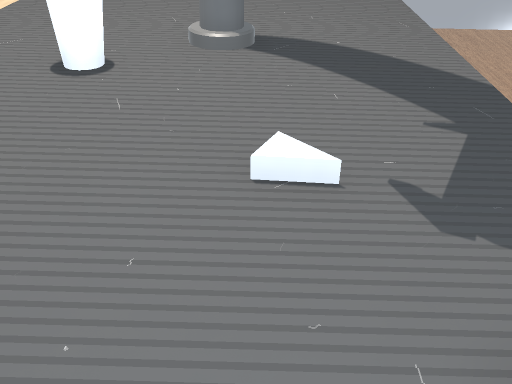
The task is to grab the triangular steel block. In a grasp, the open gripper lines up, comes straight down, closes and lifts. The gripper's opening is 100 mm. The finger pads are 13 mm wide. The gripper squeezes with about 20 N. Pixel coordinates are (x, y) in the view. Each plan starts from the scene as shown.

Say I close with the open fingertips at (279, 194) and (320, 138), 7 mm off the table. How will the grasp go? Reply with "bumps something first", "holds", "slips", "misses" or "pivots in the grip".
holds

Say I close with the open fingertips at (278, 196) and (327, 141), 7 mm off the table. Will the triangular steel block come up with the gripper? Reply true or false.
true

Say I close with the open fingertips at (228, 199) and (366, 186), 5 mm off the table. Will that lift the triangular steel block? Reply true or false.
false

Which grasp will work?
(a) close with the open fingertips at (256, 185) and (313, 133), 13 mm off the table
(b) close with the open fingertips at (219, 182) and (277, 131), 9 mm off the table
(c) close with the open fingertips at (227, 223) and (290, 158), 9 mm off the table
(a)

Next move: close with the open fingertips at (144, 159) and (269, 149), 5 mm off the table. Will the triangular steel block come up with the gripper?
No.
